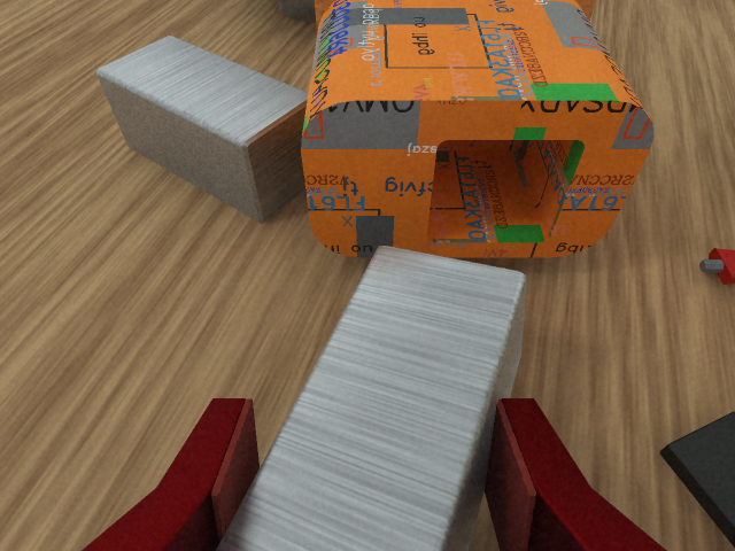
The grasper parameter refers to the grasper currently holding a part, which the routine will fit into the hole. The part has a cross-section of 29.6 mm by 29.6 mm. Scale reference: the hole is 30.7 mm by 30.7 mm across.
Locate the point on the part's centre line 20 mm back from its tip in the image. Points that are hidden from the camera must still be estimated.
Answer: (421, 383)
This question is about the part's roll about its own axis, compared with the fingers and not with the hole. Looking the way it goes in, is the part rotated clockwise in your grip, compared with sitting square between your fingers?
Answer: No
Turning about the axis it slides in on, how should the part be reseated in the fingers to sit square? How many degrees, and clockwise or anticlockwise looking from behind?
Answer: 11.0 degrees clockwise
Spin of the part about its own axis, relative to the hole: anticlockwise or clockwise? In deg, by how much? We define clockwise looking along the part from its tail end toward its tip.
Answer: 10.3 degrees anticlockwise
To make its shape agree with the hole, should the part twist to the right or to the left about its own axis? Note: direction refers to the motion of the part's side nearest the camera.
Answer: right
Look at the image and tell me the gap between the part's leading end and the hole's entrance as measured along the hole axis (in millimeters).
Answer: 23.3
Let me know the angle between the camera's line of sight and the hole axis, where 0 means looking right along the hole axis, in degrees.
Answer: 43.5
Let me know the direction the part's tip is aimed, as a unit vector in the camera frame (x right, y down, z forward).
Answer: [0.39, -0.73, 0.56]
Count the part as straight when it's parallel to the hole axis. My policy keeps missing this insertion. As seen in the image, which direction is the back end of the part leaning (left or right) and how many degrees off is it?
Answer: Left, 23.0 degrees
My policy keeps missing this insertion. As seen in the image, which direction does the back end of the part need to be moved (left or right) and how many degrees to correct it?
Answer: Right, 23.0 degrees
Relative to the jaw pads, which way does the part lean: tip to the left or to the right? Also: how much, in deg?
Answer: 22.9 degrees right
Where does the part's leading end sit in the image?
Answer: (453, 301)
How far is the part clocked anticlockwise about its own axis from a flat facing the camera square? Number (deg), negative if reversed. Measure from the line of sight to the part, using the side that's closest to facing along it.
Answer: +15.4
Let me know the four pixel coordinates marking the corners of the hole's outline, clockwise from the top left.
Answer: (437, 140), (587, 140), (548, 242), (425, 242)
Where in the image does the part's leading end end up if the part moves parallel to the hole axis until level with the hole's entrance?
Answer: (443, 222)
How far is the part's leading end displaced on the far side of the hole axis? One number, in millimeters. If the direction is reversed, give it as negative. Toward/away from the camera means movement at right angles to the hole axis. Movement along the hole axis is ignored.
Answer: +5.0
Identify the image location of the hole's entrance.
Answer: (498, 196)
